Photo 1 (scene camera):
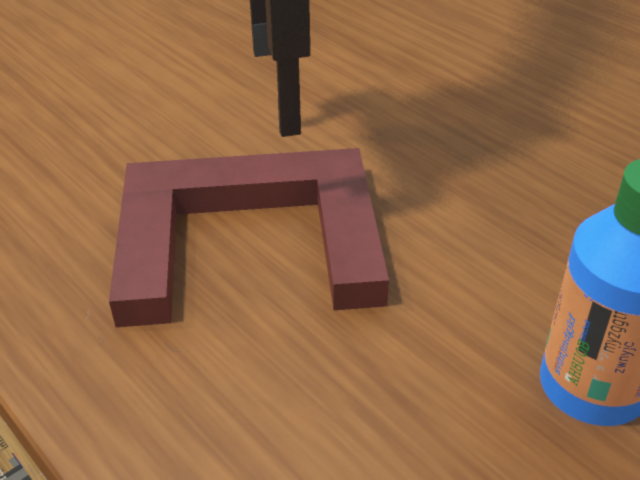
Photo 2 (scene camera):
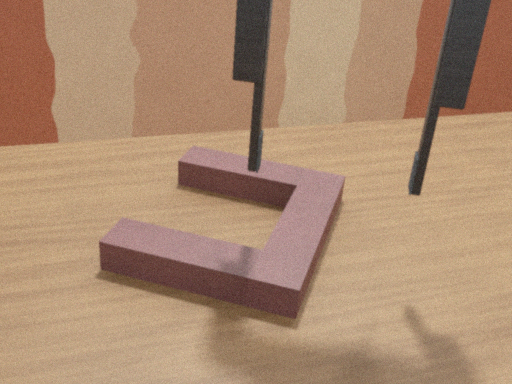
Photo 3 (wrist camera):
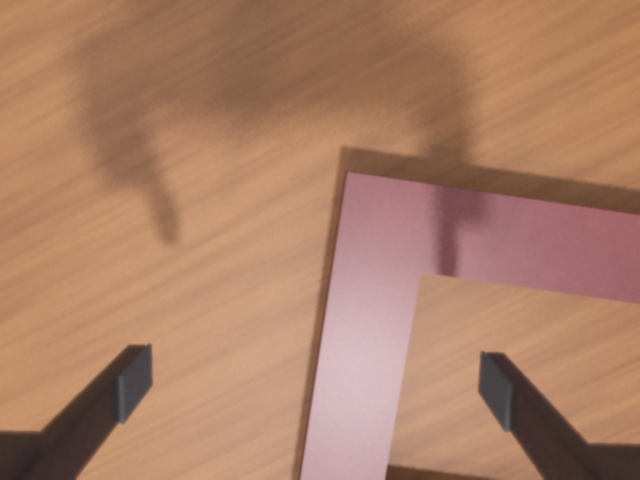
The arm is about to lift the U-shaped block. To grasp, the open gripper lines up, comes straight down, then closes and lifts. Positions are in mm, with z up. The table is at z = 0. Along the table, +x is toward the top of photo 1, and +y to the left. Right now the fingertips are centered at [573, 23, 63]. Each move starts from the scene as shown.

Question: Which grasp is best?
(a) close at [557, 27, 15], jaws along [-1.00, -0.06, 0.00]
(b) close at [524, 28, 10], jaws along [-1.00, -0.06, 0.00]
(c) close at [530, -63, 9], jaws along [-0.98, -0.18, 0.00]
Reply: (a)

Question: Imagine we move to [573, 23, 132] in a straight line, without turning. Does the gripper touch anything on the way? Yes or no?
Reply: No

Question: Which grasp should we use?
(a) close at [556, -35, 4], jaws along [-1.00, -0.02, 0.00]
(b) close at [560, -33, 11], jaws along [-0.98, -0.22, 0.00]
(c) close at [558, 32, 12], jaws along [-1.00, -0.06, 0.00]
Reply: (c)
